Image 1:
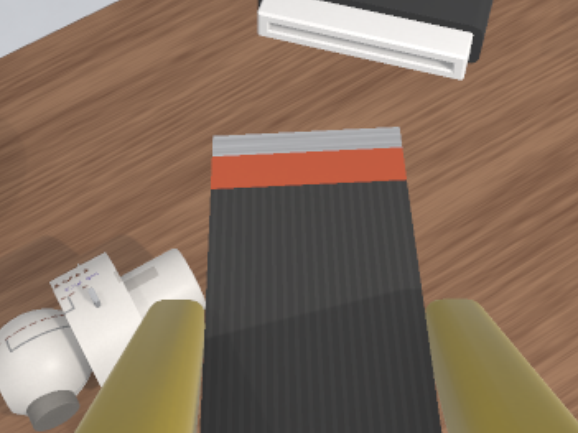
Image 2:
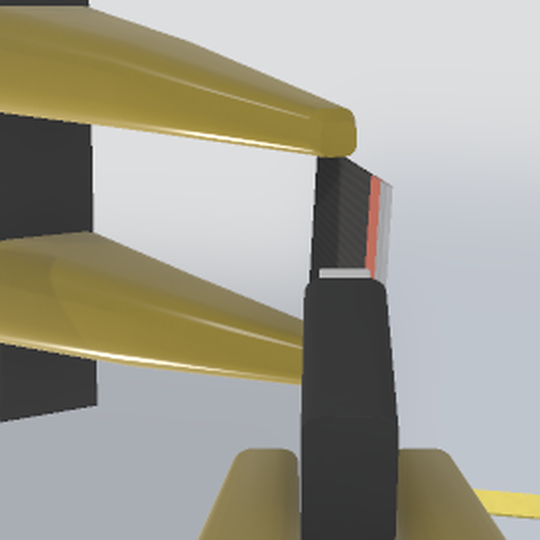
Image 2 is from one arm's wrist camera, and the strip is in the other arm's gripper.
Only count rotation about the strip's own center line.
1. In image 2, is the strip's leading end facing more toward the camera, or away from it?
toward

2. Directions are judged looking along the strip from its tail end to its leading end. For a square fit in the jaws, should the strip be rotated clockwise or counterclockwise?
clockwise
